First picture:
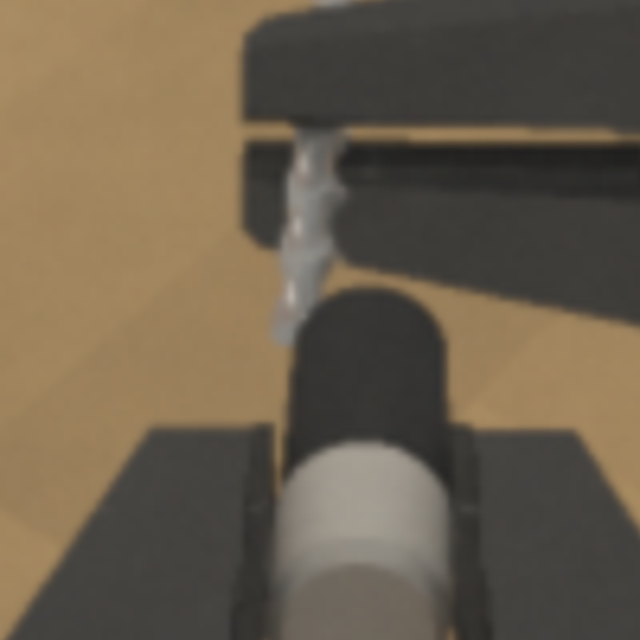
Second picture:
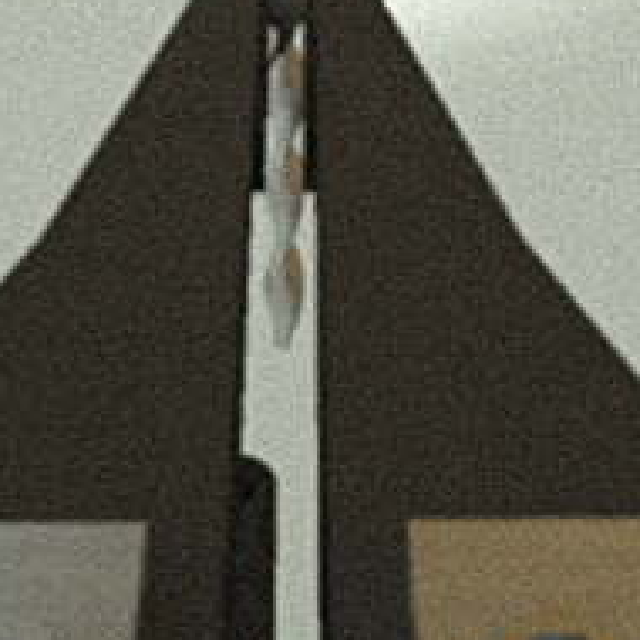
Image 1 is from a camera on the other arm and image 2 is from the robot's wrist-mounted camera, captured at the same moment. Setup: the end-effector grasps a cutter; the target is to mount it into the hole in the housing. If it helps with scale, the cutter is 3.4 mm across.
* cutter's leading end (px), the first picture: (305, 332)
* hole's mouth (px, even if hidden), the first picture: (369, 357)
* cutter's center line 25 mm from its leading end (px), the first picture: (322, 144)
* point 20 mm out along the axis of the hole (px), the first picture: (376, 191)
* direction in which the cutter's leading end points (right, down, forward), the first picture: [0.01, 0.24, -0.97]
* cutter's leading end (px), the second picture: (282, 338)
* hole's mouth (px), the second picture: (232, 486)
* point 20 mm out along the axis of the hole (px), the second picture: (233, 264)
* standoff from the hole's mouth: 11 mm
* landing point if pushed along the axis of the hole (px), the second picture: (281, 455)
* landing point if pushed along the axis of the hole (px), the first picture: (296, 433)
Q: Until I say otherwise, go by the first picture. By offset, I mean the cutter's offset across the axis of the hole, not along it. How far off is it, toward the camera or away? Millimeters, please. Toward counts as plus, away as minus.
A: -4 mm
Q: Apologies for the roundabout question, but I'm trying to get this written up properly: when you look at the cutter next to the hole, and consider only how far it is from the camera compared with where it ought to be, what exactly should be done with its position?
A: Move it closer to the camera
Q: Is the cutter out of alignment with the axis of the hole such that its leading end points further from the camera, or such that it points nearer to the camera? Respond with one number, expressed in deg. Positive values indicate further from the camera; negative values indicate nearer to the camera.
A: 0.5
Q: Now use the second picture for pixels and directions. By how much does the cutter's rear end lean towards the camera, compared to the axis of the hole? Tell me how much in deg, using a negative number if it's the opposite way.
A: 0.0
